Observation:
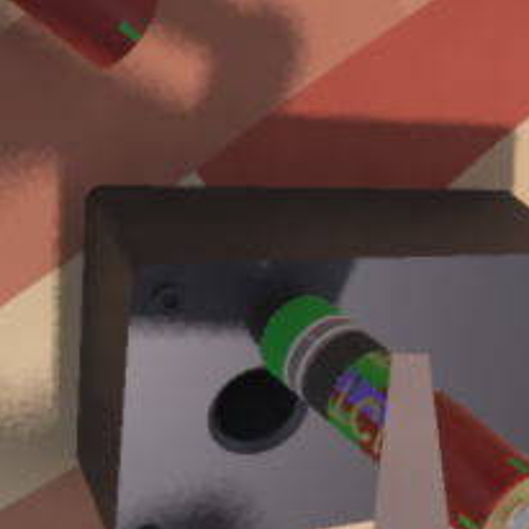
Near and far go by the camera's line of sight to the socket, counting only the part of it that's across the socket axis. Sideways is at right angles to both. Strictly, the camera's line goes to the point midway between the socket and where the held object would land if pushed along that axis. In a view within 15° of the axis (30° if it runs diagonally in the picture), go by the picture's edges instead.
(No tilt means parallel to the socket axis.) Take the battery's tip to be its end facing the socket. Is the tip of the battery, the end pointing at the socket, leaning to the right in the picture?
No
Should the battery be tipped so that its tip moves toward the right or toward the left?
Its tip should move toward the right.
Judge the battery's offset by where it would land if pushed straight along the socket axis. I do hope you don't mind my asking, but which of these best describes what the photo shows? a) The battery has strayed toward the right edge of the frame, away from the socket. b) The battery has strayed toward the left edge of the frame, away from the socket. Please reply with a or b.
a
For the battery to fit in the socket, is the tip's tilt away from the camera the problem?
No
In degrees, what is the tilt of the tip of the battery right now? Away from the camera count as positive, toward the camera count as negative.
-10°
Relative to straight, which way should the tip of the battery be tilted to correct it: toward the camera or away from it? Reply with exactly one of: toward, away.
away
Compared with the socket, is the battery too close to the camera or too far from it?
Too close
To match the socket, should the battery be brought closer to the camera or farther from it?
Farther
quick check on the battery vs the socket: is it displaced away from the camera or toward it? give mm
toward the camera, 11.6 mm
